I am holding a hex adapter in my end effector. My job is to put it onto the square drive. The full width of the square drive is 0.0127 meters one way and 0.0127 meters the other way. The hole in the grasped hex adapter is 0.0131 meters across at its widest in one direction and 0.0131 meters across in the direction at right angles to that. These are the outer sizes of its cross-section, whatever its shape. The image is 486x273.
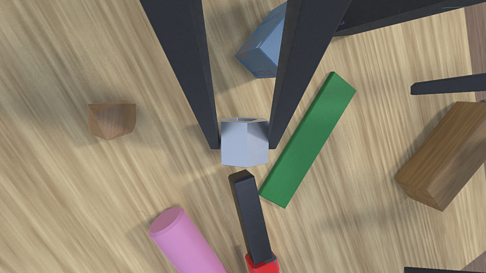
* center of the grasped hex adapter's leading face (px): (243, 160)
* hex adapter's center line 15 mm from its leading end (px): (243, 134)
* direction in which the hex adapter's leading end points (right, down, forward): [0.00, 0.98, 0.19]
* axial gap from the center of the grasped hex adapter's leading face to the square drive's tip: 8.6 mm
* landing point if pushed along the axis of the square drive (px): (246, 174)
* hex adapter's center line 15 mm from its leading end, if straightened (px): (237, 135)
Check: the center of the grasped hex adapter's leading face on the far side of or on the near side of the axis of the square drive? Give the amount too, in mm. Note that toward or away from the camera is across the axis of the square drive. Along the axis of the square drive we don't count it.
2.3 mm to the near side
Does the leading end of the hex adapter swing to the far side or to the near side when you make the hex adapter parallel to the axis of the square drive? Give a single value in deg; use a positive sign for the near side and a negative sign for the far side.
-4
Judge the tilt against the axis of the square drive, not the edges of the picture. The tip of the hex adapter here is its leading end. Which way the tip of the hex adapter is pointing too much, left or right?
It points too much to the left.
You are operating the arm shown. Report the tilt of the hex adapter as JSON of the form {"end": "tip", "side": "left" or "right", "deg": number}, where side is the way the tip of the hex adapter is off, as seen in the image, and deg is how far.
{"end": "tip", "side": "left", "deg": 13}
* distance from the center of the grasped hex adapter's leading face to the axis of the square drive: 4.2 mm
